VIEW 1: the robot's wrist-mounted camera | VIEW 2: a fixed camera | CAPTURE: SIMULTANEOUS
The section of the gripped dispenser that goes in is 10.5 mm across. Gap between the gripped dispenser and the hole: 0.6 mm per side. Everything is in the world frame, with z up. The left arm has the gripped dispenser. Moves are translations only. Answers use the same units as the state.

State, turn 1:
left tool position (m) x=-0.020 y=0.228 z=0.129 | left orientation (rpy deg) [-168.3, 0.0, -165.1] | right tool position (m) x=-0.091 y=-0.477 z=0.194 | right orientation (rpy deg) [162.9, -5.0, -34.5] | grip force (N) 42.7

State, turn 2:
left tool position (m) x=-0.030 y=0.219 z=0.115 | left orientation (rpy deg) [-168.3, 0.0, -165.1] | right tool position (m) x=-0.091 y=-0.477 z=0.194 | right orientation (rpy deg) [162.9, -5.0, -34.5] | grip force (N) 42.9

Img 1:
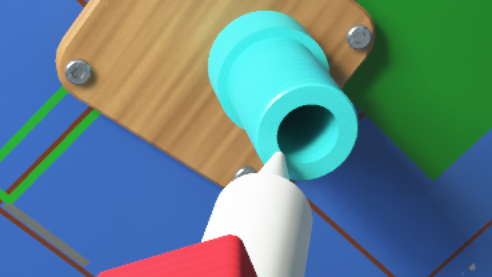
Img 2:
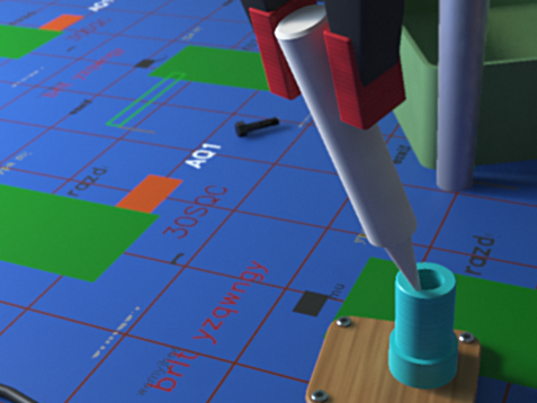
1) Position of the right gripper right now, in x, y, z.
x=-0.091 y=-0.477 z=0.194
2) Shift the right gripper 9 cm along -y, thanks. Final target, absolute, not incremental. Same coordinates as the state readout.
x=-0.091 y=-0.567 z=0.194
